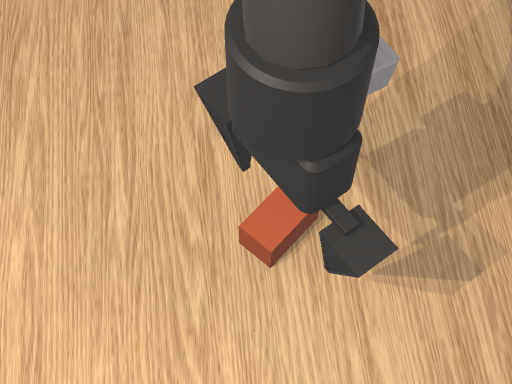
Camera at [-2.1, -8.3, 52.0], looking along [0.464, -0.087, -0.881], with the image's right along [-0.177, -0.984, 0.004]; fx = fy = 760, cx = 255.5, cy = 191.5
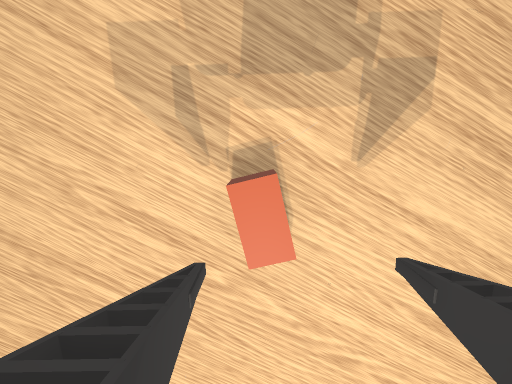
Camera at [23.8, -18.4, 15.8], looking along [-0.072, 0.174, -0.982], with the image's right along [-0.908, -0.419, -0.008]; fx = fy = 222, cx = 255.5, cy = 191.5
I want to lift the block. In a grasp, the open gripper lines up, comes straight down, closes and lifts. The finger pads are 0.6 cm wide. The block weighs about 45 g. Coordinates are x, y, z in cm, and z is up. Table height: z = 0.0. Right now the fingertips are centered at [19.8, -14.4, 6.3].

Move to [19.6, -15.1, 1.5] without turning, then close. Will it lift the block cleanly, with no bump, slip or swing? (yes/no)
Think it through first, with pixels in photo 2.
Open fingertips: [229, 223] and [360, 220]
Their height above the table: 1.5 cm
Way in: clear.
The fingers overlap it by 1.4 cm from their tips.
Width at the pads: 3.3 cm
Once gripped, the pads press on it about 15° from head-on.
Weight: about 45 g
Center of mass: [261, 216], 0.4 cm horizontally from the middle of where it's gripped
The pads can hold that.
Answer: yes

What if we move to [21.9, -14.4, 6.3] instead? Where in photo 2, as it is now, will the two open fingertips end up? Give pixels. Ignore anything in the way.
[163, 250] and [355, 245]

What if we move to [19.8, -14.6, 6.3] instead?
[208, 264] and [398, 260]

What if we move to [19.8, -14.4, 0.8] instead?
[223, 227] and [347, 224]
